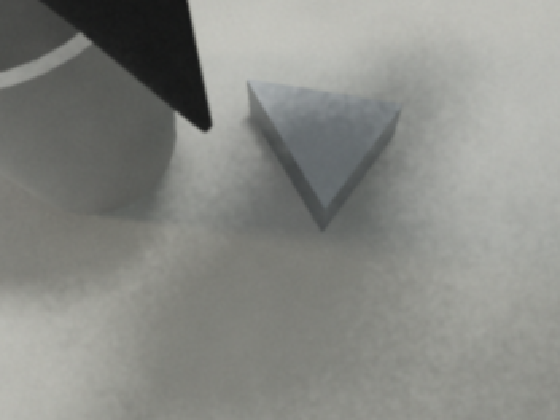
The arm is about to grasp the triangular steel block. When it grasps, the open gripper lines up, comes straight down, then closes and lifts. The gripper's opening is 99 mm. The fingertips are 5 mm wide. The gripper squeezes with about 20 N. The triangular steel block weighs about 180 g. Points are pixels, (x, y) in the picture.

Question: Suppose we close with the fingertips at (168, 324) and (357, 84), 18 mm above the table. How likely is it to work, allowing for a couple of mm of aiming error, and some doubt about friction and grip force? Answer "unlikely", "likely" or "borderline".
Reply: borderline
